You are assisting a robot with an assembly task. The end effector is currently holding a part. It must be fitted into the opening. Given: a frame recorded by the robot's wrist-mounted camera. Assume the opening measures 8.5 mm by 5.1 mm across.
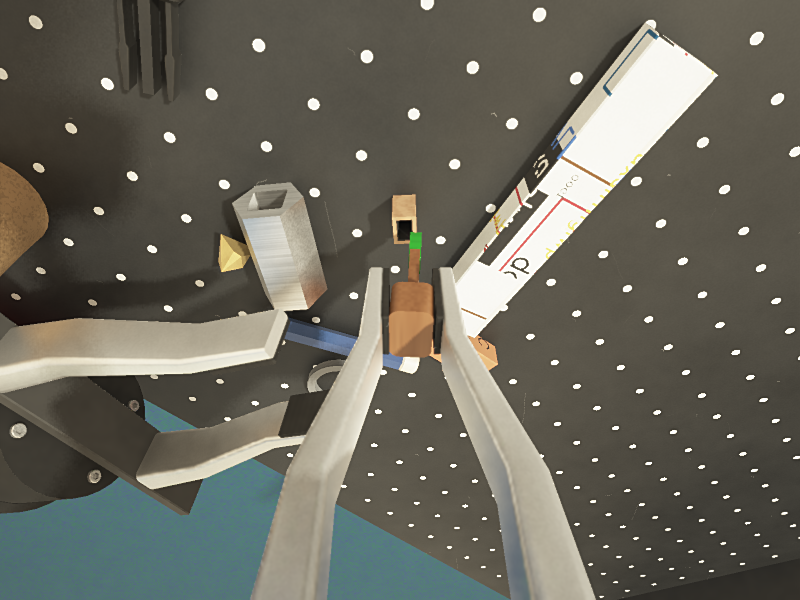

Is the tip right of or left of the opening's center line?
Right
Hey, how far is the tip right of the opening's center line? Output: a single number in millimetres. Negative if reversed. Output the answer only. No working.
+4.1
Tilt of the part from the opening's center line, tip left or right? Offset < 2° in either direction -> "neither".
Right
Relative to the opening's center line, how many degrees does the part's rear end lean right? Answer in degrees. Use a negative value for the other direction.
-3
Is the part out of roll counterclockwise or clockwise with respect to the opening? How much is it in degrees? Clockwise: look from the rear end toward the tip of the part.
4° clockwise
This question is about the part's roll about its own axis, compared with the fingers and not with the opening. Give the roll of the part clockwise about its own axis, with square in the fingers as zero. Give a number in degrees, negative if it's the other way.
0
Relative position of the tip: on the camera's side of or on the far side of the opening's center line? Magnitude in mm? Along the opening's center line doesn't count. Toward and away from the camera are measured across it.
0.9 mm to the far side
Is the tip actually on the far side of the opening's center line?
Yes
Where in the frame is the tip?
(415, 240)
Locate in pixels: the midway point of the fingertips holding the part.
(410, 286)
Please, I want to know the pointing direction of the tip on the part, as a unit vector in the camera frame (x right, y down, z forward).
[0.06, -0.67, 0.74]
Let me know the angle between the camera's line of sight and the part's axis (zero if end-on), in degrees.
35
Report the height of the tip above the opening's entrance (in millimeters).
5.0
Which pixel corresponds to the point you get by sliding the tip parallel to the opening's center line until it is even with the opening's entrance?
(415, 232)
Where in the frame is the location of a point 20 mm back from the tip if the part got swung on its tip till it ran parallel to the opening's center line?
(416, 274)
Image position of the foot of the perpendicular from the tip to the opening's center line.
(404, 238)
